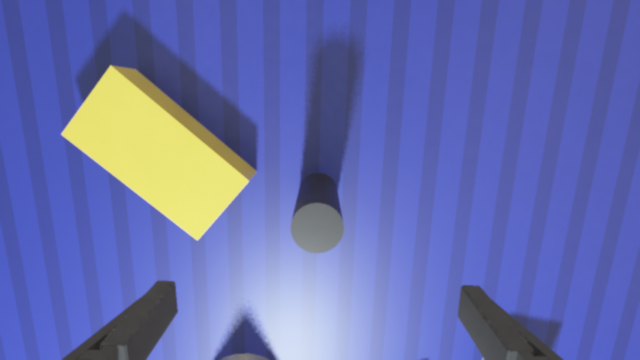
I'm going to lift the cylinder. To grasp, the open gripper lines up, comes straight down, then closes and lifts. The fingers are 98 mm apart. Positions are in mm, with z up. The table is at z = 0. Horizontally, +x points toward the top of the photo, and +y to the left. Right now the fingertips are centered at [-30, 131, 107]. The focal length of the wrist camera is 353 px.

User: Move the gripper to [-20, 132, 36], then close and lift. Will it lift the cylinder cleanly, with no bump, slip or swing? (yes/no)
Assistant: yes

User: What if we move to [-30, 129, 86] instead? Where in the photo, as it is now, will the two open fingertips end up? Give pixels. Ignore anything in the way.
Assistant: [202, 268] and [444, 271]

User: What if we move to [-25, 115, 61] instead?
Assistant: [249, 235] and [457, 238]
